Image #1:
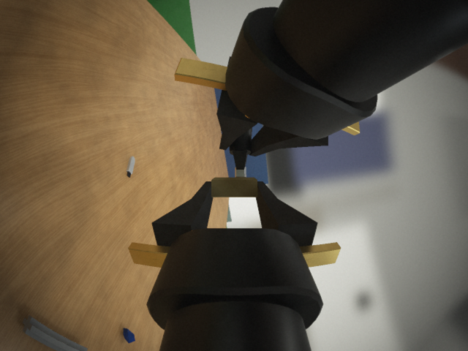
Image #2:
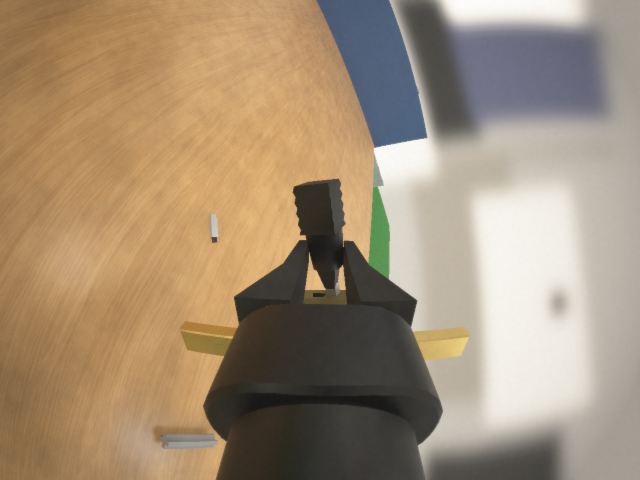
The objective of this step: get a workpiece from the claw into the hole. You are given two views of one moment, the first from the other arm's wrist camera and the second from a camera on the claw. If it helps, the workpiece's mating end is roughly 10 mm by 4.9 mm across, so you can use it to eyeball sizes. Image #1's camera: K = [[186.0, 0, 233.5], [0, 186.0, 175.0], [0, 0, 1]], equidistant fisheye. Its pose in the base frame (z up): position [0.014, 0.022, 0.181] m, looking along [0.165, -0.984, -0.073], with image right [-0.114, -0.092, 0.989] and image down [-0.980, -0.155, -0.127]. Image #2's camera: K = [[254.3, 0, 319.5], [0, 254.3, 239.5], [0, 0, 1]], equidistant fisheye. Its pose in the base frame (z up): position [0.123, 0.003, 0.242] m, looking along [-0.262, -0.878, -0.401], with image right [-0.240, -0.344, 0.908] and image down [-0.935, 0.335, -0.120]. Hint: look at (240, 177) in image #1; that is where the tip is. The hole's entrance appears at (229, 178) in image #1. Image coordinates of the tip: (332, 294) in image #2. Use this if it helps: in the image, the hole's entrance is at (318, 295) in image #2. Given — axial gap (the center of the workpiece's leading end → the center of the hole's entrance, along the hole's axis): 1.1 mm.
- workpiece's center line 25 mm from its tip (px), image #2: (327, 261)
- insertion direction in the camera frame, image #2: [0.13, 0.94, 0.31]
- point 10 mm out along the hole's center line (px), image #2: (316, 282)
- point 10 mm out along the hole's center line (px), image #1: (229, 167)
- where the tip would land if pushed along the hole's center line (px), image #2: (332, 295)
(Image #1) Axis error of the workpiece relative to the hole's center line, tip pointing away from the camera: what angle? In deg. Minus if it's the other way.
0
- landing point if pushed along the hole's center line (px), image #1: (240, 178)
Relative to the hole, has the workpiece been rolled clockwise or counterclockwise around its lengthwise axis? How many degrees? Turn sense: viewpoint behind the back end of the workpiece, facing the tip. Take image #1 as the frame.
Unclear from this view: somewhere between 29° clockwise and 0°. I'd look again from closer, or from another side.
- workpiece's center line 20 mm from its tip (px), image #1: (240, 155)
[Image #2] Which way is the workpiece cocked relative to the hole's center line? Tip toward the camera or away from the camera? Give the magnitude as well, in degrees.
0°
